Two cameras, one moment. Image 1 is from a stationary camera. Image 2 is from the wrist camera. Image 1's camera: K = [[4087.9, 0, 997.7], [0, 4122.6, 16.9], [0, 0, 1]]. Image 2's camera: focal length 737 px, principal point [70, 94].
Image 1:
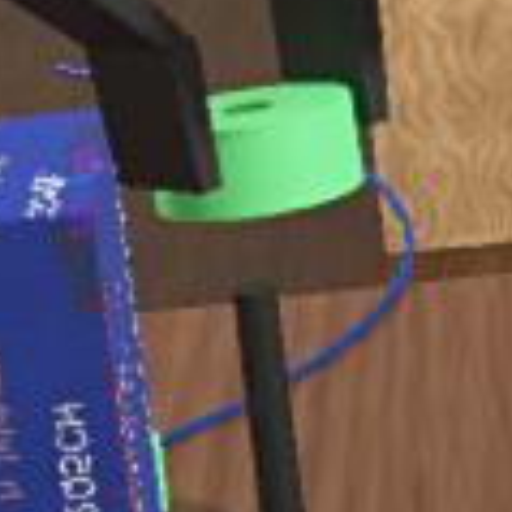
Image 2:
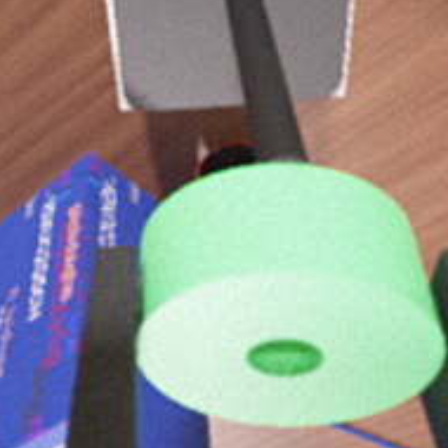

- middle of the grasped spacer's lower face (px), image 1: [261, 195]
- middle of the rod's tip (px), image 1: [254, 287]
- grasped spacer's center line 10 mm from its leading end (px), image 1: [250, 130]
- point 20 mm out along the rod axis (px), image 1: [238, 159]
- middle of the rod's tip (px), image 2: [285, 175]
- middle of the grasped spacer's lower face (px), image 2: [272, 252]
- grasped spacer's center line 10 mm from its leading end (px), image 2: [280, 329]
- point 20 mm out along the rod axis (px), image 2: [315, 300]
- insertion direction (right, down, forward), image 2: [0.07, -0.59, 0.80]
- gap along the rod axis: 13 mm
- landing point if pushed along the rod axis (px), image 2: [257, 175]
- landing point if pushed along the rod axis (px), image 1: [271, 280]

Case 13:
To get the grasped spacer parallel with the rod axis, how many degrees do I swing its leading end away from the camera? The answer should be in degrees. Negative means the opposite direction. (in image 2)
5

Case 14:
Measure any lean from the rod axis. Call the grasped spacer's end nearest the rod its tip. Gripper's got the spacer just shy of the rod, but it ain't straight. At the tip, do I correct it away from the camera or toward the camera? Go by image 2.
Away

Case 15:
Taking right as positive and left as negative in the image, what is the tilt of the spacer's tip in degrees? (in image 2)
4°

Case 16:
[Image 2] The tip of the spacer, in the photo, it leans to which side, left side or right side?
right

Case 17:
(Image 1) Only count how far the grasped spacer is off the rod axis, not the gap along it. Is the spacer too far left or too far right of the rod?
right

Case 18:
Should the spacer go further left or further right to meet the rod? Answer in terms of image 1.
left

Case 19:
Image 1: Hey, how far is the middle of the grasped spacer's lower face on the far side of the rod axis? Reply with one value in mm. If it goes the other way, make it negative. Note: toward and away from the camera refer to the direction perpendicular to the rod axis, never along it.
2

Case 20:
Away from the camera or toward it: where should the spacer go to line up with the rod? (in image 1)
Toward it
